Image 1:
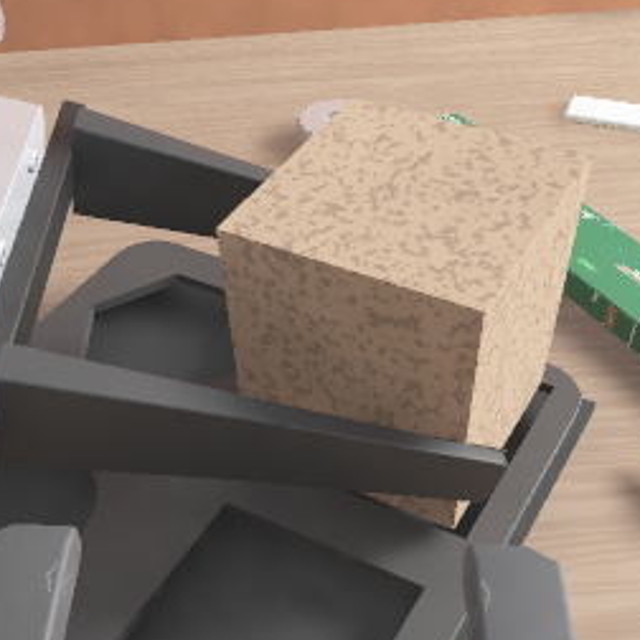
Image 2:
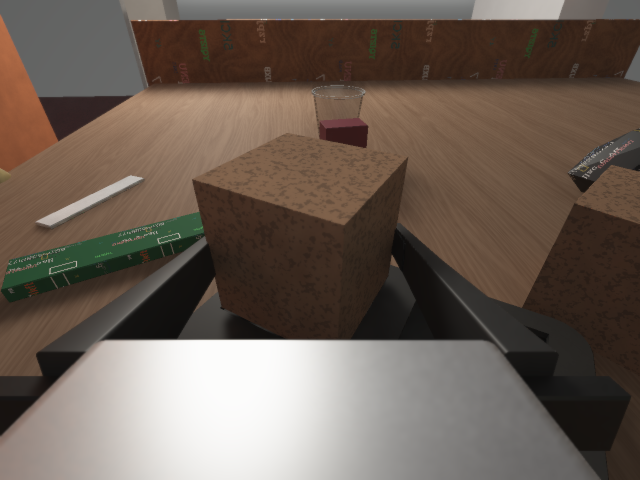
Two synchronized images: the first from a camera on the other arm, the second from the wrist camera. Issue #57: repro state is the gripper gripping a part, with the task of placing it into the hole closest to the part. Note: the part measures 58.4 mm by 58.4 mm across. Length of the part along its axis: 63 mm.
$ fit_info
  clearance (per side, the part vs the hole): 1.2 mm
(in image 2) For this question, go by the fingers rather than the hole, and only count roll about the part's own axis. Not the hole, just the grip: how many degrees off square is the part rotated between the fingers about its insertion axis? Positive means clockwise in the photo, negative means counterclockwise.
29°
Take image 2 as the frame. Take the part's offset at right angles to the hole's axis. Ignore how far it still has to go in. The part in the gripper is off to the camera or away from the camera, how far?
To the camera, 3 mm.
